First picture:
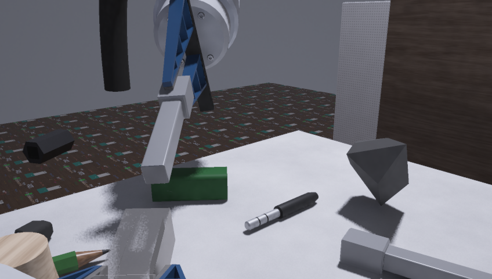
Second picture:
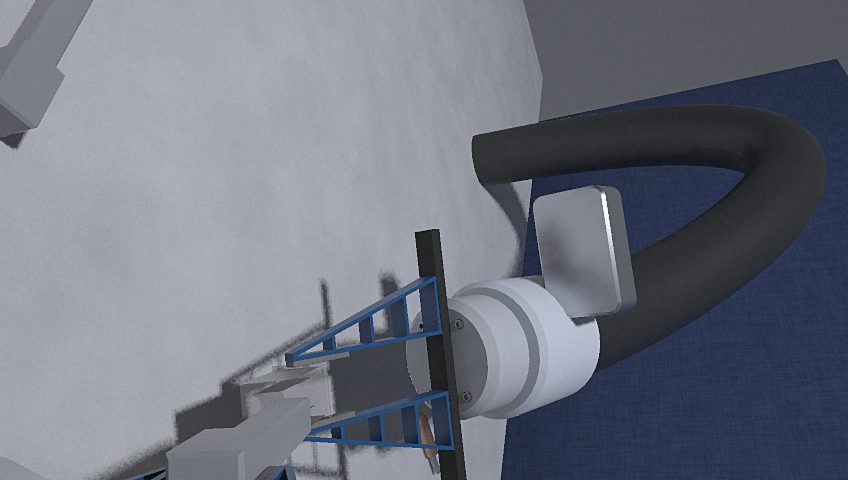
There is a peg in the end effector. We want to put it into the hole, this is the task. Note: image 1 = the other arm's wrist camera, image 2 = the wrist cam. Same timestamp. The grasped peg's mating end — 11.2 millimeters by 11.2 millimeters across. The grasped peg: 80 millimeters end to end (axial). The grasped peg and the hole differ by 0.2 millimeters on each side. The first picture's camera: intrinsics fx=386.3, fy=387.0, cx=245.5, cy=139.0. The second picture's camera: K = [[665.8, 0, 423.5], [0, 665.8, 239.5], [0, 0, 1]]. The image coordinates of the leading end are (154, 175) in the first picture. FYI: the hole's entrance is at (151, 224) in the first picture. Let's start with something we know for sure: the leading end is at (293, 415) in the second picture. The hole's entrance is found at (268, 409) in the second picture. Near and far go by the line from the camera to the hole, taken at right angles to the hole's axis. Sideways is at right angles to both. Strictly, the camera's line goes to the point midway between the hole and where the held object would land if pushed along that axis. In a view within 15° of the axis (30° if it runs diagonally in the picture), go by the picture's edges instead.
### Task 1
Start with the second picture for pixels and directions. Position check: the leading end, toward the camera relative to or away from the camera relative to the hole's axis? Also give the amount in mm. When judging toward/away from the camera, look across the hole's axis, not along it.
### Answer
Toward, 13.2 mm
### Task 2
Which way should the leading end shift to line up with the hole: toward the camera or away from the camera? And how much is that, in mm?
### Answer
Away, 13.2 mm
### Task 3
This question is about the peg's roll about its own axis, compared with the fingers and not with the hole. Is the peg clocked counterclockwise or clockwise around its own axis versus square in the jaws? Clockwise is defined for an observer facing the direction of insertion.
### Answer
Counterclockwise
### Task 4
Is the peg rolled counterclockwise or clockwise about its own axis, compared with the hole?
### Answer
Clockwise
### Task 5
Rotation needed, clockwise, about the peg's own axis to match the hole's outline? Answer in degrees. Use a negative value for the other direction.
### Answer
-3
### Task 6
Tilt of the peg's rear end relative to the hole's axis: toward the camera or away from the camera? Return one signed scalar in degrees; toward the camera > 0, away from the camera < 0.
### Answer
6
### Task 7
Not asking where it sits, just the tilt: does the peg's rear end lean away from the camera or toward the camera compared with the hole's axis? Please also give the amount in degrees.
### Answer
Toward, 6 deg
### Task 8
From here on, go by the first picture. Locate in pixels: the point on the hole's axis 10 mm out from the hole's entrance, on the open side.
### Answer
(155, 209)
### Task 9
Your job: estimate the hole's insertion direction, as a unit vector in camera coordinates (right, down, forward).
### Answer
[0.00, 0.52, -0.85]
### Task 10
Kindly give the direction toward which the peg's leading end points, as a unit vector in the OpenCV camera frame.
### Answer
[-0.01, 0.61, -0.79]
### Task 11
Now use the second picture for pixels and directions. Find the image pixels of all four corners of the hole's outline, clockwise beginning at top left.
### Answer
(250, 394), (283, 391), (286, 425), (253, 428)
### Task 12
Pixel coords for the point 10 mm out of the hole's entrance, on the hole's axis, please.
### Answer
(257, 415)
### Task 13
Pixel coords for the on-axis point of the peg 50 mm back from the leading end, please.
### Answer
(247, 455)
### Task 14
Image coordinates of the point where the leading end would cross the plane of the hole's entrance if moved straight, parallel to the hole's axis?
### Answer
(308, 405)
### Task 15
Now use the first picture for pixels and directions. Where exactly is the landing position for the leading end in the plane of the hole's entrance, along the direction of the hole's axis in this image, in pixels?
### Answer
(146, 199)
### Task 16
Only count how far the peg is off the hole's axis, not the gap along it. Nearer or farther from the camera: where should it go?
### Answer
farther
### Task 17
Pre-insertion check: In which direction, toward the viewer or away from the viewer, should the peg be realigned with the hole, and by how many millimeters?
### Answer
Away from the viewer, 13.4 mm
